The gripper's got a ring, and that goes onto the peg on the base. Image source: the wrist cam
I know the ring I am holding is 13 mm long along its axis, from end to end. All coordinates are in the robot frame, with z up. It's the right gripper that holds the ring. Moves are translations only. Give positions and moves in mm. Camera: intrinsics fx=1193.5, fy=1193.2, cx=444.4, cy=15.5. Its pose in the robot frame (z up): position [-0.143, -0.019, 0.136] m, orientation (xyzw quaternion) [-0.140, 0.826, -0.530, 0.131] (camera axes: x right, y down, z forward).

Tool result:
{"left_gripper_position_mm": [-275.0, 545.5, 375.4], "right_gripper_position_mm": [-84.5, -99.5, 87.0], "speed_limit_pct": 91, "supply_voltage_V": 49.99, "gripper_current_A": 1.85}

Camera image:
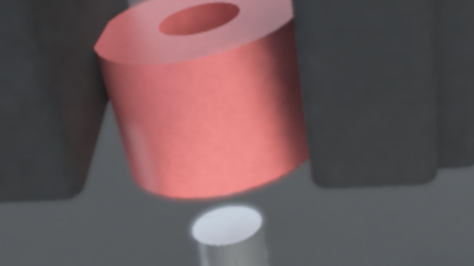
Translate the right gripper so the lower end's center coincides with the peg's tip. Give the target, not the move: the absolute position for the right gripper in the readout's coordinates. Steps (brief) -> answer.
Now at [-84.5, -99.5, 87.0]
Move by [1.5, 0.7, -8.5]
x: -84.5 + 1.5 = -83.0
y: -99.5 + 0.7 = -98.8
z: 87.0 - 8.5 = 78.5
=> [-83.0, -98.8, 78.5]
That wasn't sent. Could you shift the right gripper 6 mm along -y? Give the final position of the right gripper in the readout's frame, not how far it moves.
[-84.5, -105.5, 87.0]
